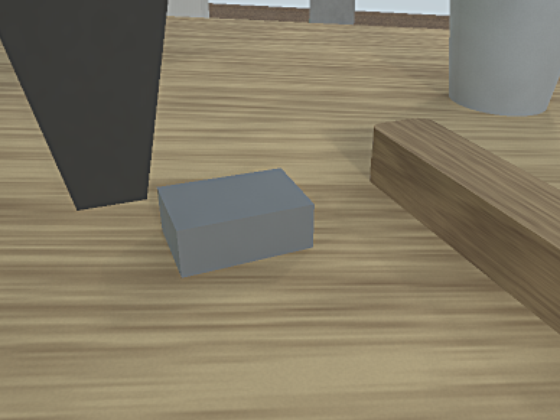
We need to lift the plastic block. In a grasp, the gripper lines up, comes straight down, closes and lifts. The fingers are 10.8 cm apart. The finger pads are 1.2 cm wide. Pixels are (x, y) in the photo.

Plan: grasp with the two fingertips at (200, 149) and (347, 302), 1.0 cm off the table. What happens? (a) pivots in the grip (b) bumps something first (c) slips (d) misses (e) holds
e
